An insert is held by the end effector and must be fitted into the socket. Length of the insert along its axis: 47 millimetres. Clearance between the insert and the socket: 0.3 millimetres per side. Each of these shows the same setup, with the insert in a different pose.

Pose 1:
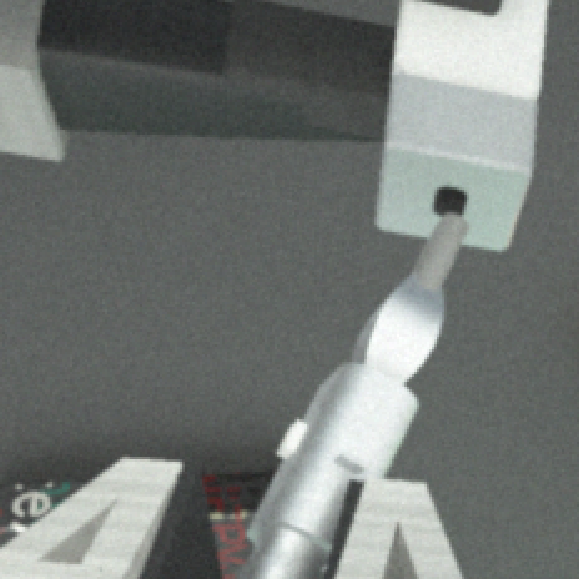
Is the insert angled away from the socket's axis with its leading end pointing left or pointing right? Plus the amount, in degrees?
Right, 18.2°
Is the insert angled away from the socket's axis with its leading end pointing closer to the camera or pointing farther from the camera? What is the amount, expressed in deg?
Farther, 0.8°
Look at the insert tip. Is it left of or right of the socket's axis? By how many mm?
0 mm
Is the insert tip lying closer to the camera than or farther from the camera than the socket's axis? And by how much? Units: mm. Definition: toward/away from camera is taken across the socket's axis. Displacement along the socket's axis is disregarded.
Closer, 3 mm
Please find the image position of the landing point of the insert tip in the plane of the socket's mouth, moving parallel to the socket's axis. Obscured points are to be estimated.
(456, 187)

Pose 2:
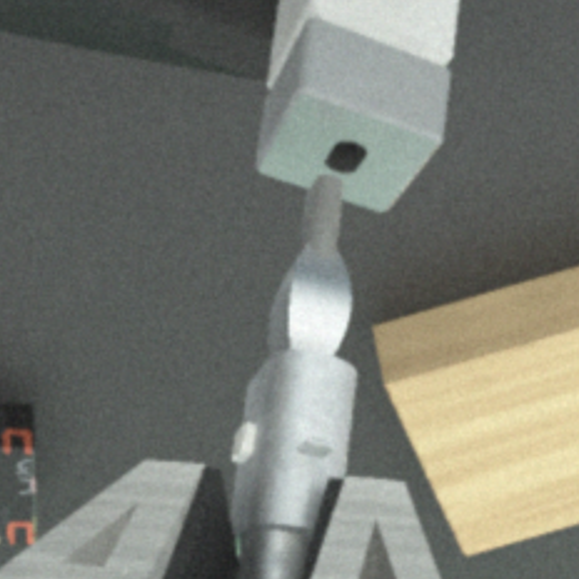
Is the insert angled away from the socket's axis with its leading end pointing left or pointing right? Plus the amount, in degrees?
Left, 0.4°
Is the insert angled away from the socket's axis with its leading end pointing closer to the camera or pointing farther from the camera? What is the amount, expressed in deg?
0.0°
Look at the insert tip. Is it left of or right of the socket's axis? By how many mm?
Left, 1 mm
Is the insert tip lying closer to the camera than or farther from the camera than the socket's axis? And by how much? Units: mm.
Closer, 1 mm
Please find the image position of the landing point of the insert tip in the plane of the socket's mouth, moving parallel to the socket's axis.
(330, 146)

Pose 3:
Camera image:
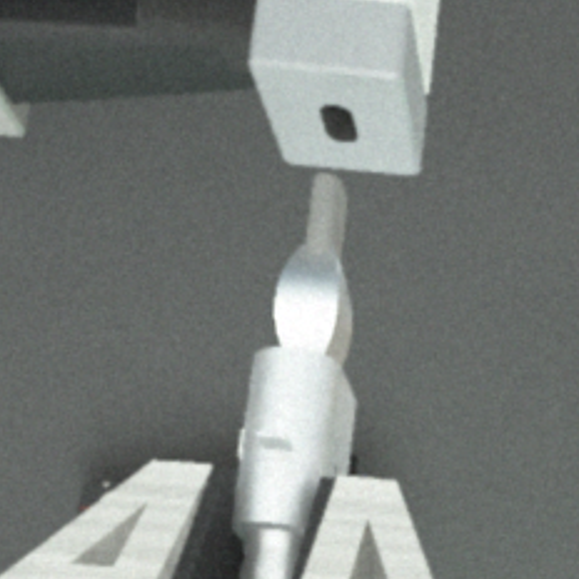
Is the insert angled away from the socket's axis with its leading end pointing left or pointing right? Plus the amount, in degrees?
0.0°
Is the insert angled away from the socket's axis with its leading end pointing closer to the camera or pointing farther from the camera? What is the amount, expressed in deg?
0.0°
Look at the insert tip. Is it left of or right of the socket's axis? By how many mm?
0 mm
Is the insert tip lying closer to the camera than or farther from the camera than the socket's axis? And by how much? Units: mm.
0 mm
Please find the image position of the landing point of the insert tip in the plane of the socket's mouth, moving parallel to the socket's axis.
(339, 124)

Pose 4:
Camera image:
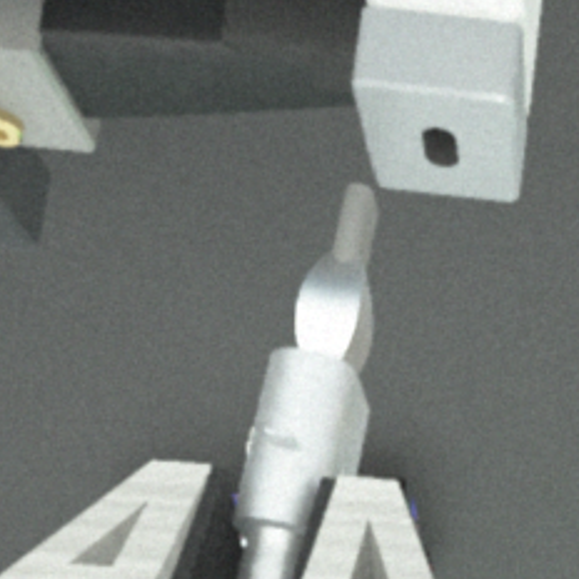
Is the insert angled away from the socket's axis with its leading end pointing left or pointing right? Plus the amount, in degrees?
Right, 3.9°
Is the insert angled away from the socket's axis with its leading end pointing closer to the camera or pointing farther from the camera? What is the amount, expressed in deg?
Farther, 0.8°
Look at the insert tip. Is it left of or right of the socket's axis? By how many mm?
Left, 6 mm
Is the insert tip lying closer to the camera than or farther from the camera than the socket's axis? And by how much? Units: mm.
Farther, 8 mm
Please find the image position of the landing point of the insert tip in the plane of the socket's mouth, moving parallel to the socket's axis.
(365, 181)

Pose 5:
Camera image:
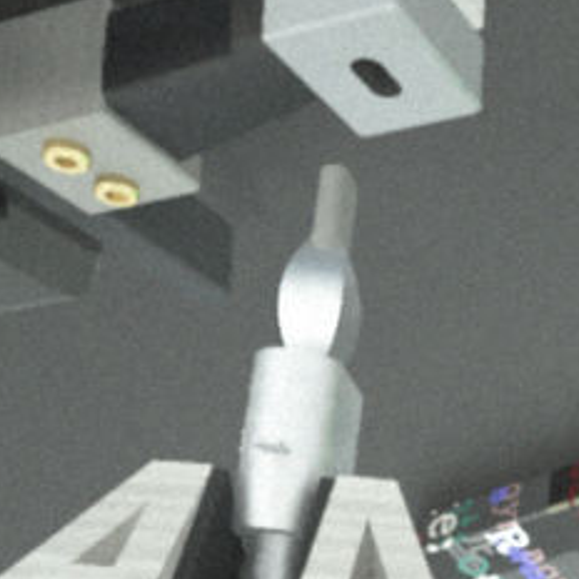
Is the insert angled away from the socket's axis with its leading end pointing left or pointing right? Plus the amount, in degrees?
Right, 5.2°
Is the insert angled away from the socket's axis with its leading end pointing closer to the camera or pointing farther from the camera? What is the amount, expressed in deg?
Closer, 4.1°
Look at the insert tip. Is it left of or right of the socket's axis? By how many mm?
Left, 3 mm
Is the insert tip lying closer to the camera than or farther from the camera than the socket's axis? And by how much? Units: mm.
Farther, 3 mm
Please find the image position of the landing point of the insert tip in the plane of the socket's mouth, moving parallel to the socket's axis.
(344, 91)

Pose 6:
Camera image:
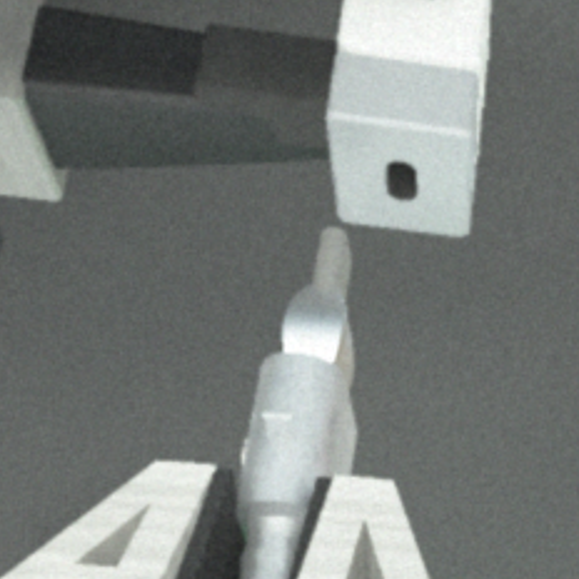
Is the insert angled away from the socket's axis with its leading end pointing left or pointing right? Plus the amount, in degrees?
Right, 0.9°
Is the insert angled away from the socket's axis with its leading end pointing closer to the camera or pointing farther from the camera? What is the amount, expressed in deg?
Farther, 7.9°
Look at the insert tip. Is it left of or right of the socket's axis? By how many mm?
Left, 5 mm
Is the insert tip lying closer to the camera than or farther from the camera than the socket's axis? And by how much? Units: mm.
Farther, 4 mm
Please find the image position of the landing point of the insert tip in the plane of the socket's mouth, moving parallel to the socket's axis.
(344, 195)

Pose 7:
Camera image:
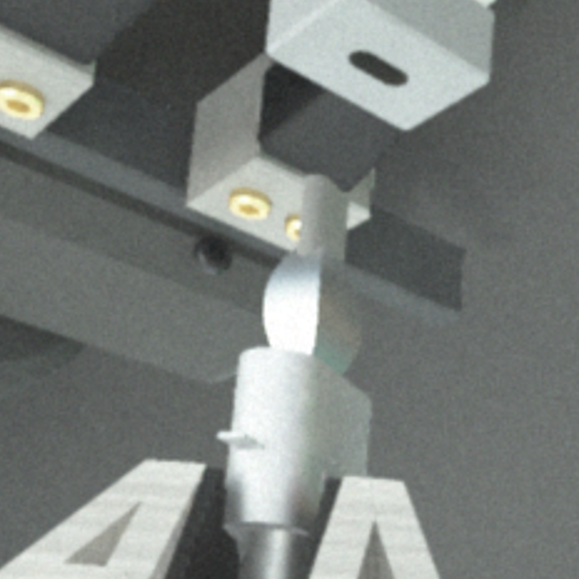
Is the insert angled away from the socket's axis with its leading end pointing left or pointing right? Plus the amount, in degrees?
0.0°
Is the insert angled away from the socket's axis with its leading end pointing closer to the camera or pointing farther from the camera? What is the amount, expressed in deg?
0.0°
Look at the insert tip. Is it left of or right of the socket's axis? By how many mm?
Left, 4 mm
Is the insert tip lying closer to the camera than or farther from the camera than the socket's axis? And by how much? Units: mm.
Farther, 1 mm
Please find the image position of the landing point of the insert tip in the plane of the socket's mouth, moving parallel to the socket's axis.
(338, 70)

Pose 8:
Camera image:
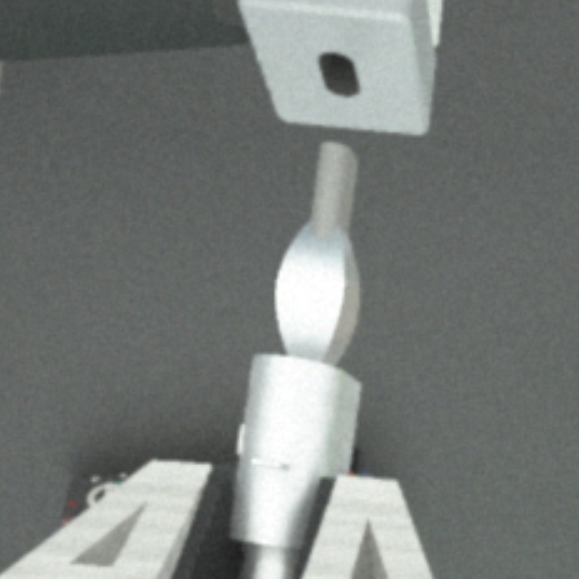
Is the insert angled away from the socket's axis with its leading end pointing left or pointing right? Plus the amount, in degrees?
Right, 0.7°
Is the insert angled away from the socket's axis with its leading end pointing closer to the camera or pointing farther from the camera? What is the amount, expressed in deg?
Closer, 14.8°
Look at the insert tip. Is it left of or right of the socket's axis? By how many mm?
Right, 1 mm
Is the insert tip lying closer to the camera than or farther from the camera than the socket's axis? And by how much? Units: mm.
Farther, 3 mm
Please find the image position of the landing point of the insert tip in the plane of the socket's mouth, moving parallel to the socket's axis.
(346, 96)
